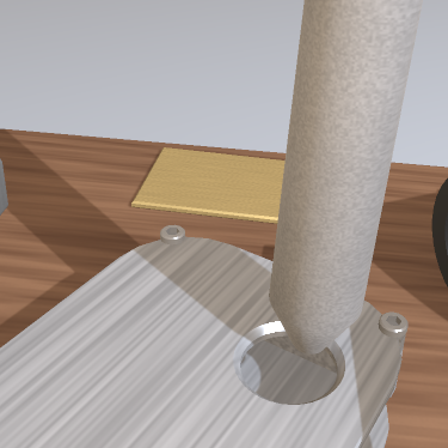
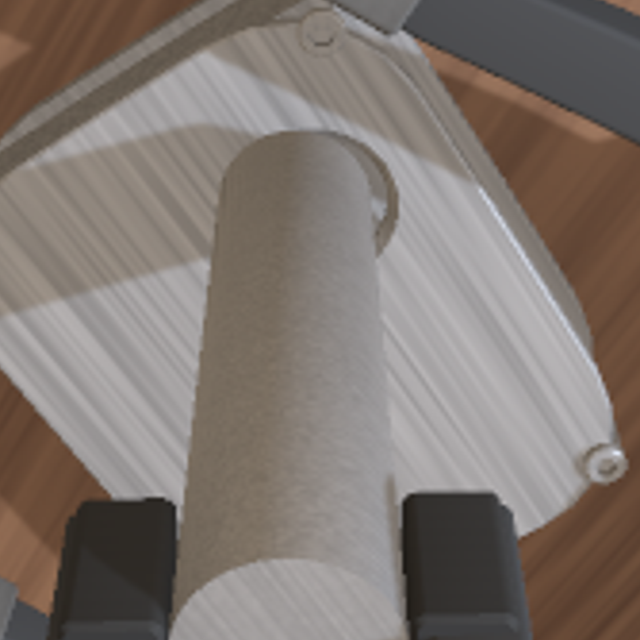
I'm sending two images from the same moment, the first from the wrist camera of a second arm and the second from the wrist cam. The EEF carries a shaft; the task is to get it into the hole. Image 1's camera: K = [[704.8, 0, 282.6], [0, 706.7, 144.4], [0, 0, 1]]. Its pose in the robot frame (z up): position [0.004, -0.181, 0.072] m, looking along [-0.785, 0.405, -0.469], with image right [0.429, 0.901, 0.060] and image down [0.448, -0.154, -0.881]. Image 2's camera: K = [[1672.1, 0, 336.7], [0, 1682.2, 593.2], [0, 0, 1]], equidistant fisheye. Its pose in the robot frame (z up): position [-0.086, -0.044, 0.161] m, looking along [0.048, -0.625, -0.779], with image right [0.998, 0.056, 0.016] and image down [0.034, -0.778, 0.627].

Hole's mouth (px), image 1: [289, 360]
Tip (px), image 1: [308, 342]
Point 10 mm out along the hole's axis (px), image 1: [293, 318]
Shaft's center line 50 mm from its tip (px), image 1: [346, 102]
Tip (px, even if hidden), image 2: [295, 168]
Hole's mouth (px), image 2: [313, 207]
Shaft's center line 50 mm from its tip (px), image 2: [292, 364]
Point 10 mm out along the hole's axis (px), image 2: [313, 244]
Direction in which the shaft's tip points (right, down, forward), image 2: [-0.02, -0.59, 0.81]
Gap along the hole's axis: 0.3 mm
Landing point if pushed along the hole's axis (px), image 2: [295, 167]
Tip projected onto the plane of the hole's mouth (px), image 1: [308, 343]
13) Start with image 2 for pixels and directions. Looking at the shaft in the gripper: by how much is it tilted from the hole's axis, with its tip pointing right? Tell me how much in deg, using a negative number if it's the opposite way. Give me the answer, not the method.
0
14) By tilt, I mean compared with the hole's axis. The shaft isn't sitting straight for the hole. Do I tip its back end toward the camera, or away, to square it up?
Away
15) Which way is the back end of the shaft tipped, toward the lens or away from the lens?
Toward the lens
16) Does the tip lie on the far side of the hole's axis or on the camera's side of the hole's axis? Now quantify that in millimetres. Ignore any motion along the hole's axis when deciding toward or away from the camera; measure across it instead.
Camera's side, 5.4 mm
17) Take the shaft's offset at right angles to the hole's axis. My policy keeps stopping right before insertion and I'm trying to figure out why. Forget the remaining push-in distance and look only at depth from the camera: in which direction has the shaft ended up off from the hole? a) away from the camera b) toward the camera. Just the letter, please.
b
